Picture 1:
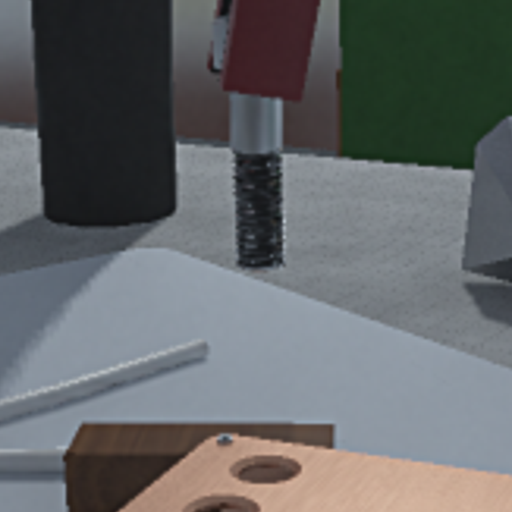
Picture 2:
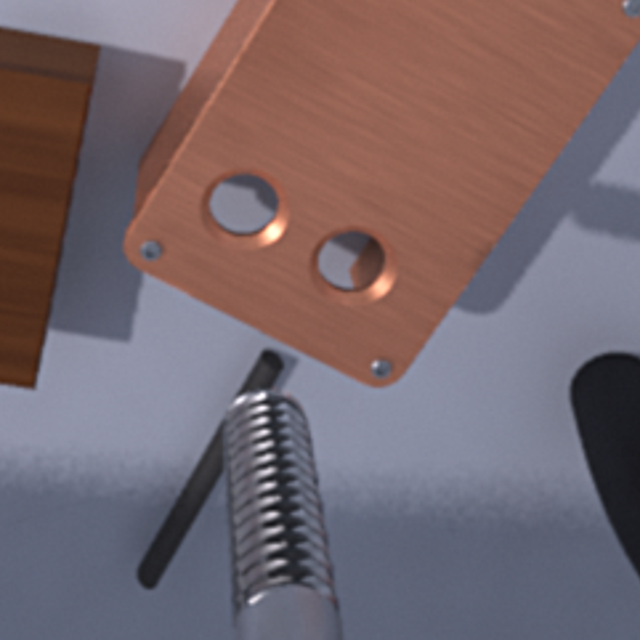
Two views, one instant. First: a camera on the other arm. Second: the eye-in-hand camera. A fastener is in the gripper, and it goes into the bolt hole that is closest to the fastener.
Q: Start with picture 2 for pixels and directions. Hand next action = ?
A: It's lined up and straight, so push it straight in.
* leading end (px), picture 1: (260, 265)
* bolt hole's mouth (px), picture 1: (265, 469)
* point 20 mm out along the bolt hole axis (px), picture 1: (263, 390)
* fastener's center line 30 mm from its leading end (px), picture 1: (257, 136)
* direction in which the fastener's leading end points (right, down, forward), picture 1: [0.03, 0.96, 0.27]
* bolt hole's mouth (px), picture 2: (244, 209)
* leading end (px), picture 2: (265, 423)
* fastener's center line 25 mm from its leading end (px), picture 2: (285, 610)
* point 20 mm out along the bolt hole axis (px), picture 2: (252, 277)
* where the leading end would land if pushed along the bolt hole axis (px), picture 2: (242, 208)
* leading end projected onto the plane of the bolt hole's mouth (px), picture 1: (266, 468)
